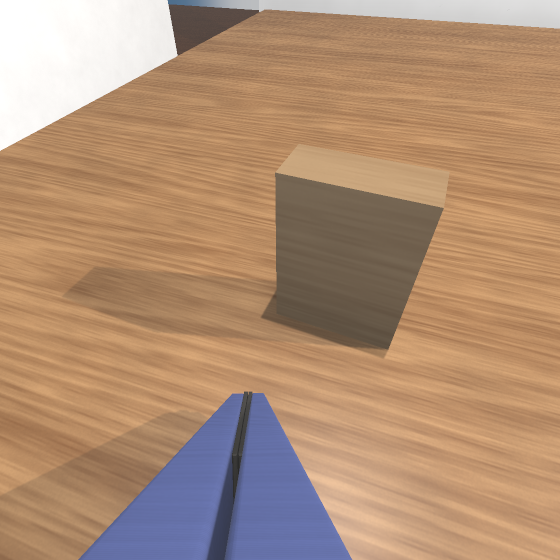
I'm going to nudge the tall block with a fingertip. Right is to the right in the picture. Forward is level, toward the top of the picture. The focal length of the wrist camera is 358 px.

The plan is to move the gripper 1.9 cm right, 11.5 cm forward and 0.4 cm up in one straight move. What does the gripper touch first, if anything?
The tall block

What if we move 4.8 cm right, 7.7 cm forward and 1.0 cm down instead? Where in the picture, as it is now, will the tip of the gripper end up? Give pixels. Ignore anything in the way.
[353, 271]
